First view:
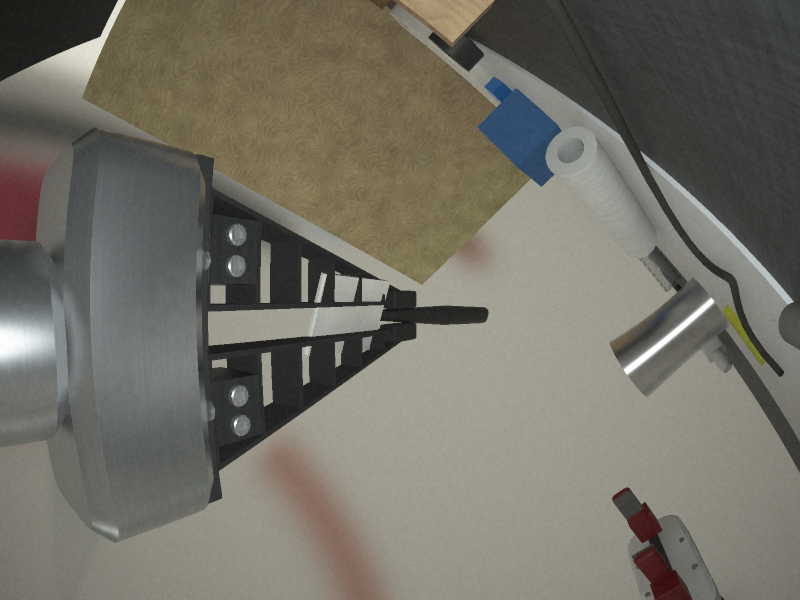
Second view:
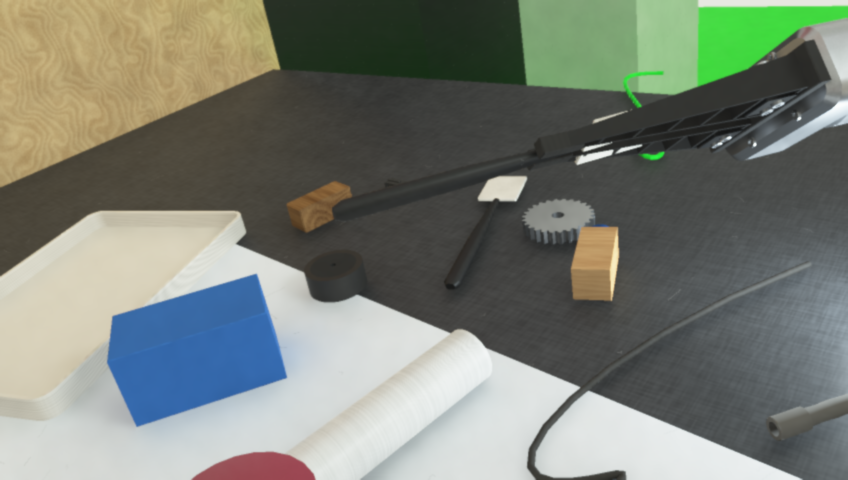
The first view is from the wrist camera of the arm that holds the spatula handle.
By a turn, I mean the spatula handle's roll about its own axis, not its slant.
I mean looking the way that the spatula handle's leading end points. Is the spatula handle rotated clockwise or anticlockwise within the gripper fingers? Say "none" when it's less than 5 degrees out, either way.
clockwise
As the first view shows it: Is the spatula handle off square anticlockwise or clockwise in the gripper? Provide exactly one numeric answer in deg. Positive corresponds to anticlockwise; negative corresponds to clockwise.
-16
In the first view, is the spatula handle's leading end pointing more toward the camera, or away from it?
away
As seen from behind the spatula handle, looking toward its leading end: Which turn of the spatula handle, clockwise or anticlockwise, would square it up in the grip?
anticlockwise
